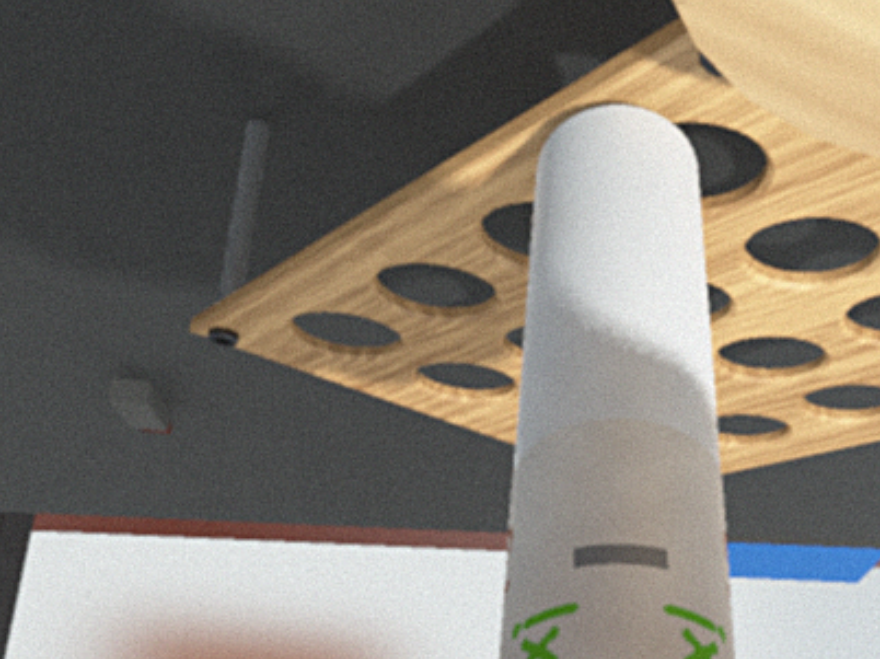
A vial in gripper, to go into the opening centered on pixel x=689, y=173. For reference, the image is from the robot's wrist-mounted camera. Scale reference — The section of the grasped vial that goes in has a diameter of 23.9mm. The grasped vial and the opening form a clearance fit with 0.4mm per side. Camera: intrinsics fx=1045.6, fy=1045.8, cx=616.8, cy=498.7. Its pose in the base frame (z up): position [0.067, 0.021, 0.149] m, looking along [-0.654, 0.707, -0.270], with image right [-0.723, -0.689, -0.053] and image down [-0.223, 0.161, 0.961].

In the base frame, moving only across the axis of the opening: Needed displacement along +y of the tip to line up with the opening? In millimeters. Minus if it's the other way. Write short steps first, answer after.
Move right ≈ 11.1 mm, along [-0.72, -0.69, 0.00]
Move farther from the camera ≈ 8.3 mm, along [-0.69, 0.72, 0.00]
y: 11.1 × -0.69 + 8.3 × 0.72 = -1.7 mm
Answer: -1.7
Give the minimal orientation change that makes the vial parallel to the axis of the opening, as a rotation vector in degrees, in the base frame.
[-18, -13, 0]
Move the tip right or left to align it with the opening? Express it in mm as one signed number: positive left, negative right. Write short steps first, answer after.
Tip at (617, 173), opening at (689, 173)
Gap along the axis ≈ 6.0 mm
Pushed straight in, it lands at (619, 139)
Its miss has a component of 71.9 px left
Scale that way ≈ 6.47 px/mm
Offset = 71.9 / 6.47 = 11.1 mm
Answer: -11.1
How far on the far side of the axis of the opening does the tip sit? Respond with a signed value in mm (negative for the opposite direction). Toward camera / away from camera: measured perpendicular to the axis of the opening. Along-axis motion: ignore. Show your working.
Tip at (617, 173), opening at (689, 173)
Gap along the axis ≈ 6.0 mm
Pushed straight in, it lands at (619, 139)
Its miss has a component of 31.5 px closer to the camera
Scale that way ≈ 3.8 px/mm
Offset = 31.5 / 3.8 = 8.3 mm
Answer: -8.3
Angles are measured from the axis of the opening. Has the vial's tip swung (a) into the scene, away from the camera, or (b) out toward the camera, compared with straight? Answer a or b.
a
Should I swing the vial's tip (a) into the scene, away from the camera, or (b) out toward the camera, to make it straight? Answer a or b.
b
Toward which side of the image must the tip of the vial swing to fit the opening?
Right
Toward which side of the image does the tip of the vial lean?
Left
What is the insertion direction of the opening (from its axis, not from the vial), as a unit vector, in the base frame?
[0.00, 0.00, -1.00]
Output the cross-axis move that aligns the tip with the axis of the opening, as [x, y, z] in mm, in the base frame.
[-13.8, -1.7, 0.0]
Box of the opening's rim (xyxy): [612, 125, 768, 214]
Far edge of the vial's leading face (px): (617, 232)
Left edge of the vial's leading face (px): (545, 173)
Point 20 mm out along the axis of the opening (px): (685, 288)
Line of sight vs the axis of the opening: 57°
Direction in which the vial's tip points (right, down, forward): [0.00, -0.79, 0.61]
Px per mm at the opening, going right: 6.3
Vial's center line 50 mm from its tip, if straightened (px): (597, 495)
